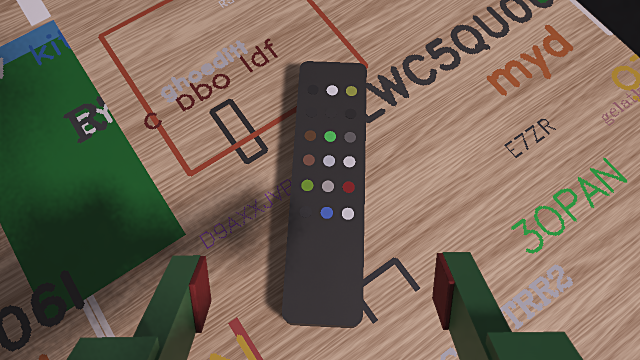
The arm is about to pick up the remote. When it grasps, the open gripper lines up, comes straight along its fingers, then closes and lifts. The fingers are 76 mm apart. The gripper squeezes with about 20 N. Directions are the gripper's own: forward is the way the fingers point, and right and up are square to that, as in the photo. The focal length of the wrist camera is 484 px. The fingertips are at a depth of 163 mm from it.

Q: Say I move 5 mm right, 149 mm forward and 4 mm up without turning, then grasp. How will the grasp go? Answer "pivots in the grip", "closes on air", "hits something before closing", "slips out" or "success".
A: success

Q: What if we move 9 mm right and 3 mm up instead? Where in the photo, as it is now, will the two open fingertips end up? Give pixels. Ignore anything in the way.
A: [235, 270] and [462, 267]

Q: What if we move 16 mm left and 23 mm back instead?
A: [137, 324] and [396, 321]

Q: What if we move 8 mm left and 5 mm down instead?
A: [188, 290] and [410, 287]

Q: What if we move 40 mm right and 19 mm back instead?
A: [328, 313] and [579, 310]

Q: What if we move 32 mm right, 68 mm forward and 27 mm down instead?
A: [307, 241] and [463, 239]

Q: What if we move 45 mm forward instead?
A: [230, 215] and [410, 212]

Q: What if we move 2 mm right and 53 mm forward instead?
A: [237, 206] and [411, 204]

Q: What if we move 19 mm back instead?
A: [196, 316] and [448, 313]
